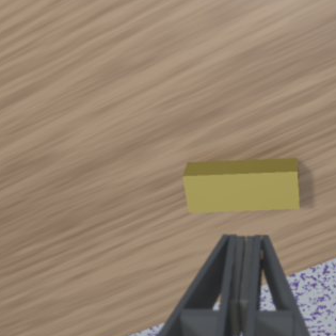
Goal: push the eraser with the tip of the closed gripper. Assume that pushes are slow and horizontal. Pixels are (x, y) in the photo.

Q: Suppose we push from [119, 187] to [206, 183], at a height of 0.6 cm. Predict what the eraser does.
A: It slides along with almost no turn.
